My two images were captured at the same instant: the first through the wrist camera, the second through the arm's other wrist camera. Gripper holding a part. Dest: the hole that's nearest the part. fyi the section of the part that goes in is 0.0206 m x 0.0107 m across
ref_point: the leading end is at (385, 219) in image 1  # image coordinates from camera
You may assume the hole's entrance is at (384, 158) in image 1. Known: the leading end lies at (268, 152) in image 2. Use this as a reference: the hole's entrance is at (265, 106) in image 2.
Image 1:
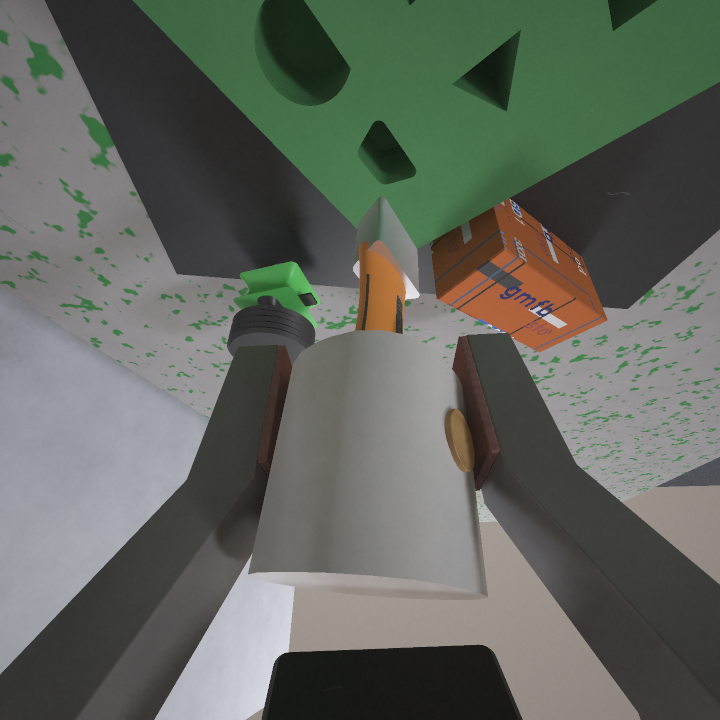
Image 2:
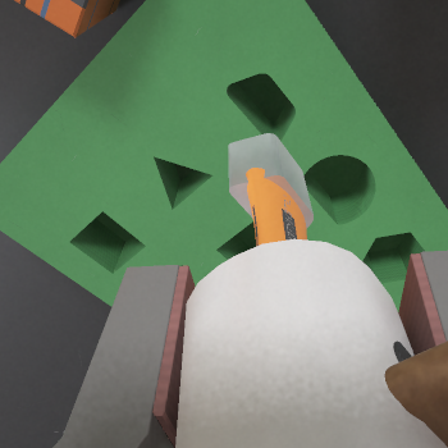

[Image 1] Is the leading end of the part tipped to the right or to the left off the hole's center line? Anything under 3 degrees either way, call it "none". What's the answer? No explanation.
none

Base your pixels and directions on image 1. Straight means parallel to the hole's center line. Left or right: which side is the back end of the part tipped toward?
Left
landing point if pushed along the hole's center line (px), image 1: (384, 155)
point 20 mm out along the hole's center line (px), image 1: (385, 195)
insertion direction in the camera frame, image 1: [0.02, -0.86, 0.51]

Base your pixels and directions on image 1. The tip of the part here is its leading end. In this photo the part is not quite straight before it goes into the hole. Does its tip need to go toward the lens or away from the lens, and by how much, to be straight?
Toward the lens, 5°

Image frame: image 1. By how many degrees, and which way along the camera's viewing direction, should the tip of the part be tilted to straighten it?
5° toward the camera
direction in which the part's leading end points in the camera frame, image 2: [-0.10, -0.69, 0.72]
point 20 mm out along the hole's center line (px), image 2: (267, 130)
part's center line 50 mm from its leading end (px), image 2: (290, 293)

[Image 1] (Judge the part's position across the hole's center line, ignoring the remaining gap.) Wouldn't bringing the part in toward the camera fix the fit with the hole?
No

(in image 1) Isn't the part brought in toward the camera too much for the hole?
Yes

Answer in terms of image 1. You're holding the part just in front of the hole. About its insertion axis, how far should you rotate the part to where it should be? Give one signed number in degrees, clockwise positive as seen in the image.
-5°

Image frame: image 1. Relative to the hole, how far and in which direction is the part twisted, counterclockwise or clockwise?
It's twisted 5° clockwise.
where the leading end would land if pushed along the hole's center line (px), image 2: (266, 109)
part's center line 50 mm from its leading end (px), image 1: (380, 357)

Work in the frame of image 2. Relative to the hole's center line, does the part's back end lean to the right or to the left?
right

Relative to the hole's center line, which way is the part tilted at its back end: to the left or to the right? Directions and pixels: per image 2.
right
